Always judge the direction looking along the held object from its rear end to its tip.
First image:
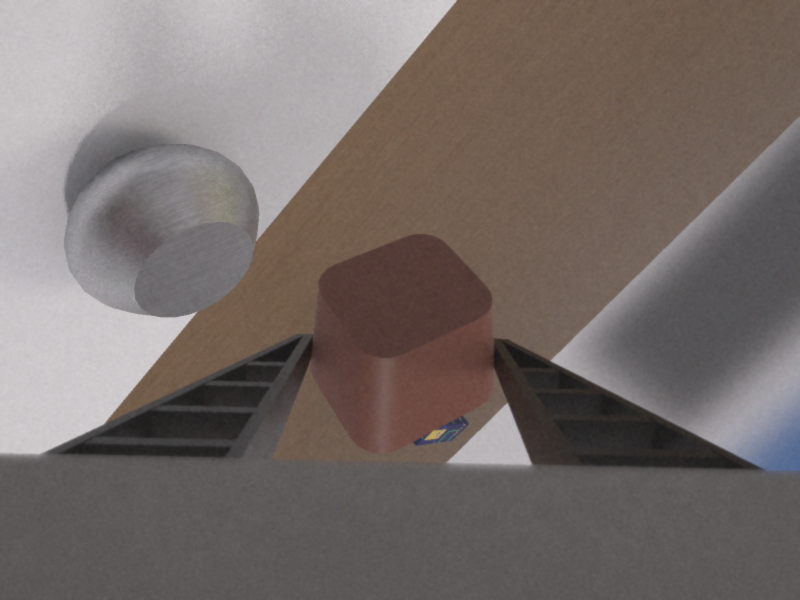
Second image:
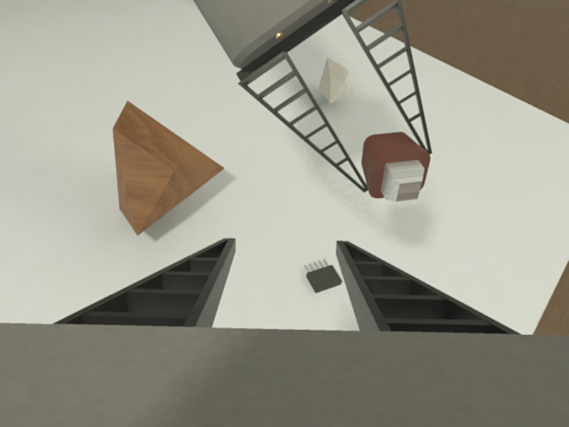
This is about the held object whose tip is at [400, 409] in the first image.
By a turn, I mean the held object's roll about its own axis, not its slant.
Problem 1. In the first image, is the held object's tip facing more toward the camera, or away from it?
Away

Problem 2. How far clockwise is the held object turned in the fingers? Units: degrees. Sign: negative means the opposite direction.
-32
